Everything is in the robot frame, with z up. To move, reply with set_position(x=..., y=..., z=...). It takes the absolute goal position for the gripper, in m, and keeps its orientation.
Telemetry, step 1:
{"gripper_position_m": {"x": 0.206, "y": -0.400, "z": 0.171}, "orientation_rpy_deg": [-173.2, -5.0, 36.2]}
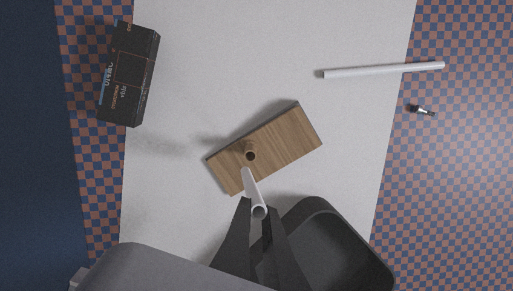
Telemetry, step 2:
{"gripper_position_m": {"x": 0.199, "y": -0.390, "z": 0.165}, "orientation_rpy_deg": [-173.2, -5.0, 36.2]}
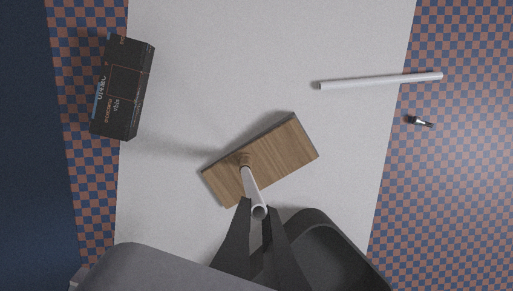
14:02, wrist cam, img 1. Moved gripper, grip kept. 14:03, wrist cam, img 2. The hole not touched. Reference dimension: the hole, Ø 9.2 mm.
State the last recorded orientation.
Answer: [-173.2, -5.0, 36.2]
